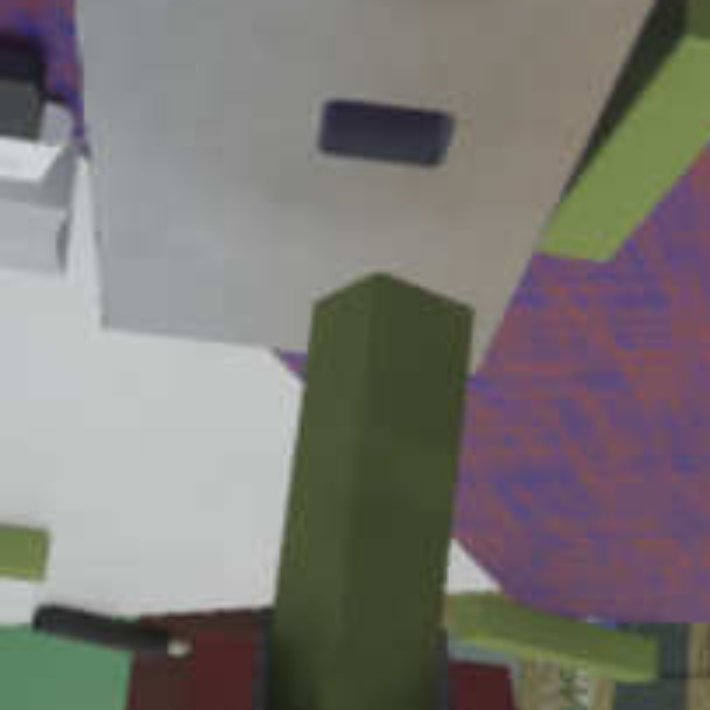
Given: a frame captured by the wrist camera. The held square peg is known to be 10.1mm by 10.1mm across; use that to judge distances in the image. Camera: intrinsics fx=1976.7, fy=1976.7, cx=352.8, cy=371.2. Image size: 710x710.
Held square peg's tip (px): [393, 307]
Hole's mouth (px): [385, 134]
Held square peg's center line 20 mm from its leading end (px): [365, 539]
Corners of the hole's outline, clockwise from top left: [325, 96], [459, 113], [441, 169], [315, 153]
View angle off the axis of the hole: 64 deg
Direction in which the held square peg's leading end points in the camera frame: [0.12, -0.92, 0.37]
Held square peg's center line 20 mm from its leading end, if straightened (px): [371, 543]
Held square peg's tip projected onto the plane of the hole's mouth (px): [411, 114]
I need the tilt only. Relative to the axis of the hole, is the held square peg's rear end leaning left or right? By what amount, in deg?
1 deg left
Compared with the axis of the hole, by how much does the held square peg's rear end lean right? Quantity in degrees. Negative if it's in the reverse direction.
-1
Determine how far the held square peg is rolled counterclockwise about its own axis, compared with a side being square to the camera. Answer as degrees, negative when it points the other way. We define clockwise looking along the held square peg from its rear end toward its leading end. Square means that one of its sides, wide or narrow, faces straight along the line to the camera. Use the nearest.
-33
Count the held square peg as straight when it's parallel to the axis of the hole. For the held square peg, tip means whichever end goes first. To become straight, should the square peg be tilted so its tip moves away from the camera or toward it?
It should be tilted so its tip moves toward the camera.
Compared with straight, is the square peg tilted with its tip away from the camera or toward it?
It's tilted with its tip away from the camera.
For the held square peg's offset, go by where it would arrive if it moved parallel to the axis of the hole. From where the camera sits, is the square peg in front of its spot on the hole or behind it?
in front
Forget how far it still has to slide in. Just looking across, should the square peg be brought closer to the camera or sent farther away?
farther away
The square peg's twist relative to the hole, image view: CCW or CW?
CW
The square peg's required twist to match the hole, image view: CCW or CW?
CCW
